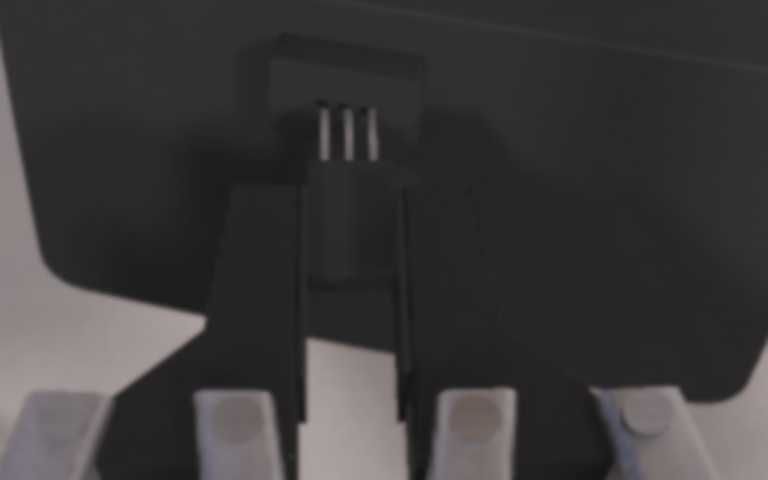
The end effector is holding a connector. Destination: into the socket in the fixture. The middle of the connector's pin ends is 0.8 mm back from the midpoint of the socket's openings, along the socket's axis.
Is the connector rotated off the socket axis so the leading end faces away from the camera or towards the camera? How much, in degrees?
5 deg towards
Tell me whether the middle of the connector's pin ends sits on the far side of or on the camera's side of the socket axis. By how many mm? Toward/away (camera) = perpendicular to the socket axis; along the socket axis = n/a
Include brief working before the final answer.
Leading end at (348, 111), socket at (342, 108)
Gap along the axis ≈ 0.8 mm
Pushed straight in, it lands at (350, 105)
Its miss has a component of 4.6 px towards the camera
Scale that way ≈ 6.54 px/mm
Offset = 4.6 / 6.54 = 0.7 mm
Final answer: 0.7 mm to the camera's side
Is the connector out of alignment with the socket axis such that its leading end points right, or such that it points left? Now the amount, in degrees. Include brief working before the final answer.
Leading end at (348, 111)
20 mm back along its center line: (351, 266)
If it were straight, that would be at (306, 247)
The difference has a component of 49.3 px right
At about 10.17 px/mm, that's 49.3 / 10.17 = 4.8 mm
Its tail end leans asin(4.8 / 20) = 14° that way, so its leading end points left
Final answer: 14 deg left
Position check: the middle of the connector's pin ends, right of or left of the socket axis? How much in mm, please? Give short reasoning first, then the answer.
Leading end at (348, 111), socket at (342, 108)
Gap along the axis ≈ 0.8 mm
Pushed straight in, it lands at (350, 105)
Its miss has a component of 6.1 px right
Scale that way ≈ 9.14 px/mm
Offset = 6.1 / 9.14 = 0.7 mm
Final answer: 0.7 mm right
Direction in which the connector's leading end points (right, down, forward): [0.00, -0.71, 0.71]
